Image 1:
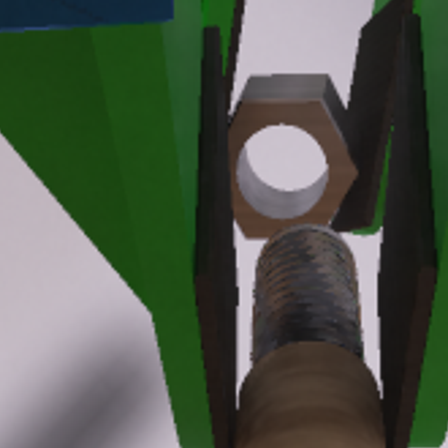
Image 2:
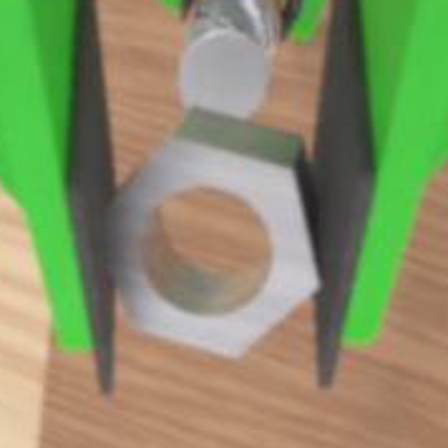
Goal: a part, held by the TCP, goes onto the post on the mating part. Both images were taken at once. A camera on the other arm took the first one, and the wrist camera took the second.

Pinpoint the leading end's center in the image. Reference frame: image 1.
(281, 173)
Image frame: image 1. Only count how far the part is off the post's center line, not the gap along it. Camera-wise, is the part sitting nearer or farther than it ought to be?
farther
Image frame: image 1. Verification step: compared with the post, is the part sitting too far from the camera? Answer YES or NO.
YES
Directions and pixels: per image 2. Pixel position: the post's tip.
(222, 81)
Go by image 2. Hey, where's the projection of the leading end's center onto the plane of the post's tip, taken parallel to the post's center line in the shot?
(237, 111)
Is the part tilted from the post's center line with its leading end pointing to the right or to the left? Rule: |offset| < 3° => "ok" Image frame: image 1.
Left
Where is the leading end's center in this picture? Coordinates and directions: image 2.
(222, 214)
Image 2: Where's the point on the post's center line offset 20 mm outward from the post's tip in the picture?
(210, 141)
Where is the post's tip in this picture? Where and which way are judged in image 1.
(305, 271)
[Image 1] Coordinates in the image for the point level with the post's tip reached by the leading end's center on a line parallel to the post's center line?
(280, 297)
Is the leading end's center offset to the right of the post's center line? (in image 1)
No
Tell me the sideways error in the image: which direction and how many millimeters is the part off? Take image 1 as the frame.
Left, 2.4 mm
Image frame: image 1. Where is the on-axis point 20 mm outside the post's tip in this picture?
(303, 184)
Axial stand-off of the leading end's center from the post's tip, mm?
29.6 mm
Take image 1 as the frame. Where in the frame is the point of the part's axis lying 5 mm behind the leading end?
(286, 157)
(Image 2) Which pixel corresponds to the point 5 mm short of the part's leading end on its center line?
(212, 237)
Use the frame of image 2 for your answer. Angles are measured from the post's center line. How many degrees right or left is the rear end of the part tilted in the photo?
6° left.
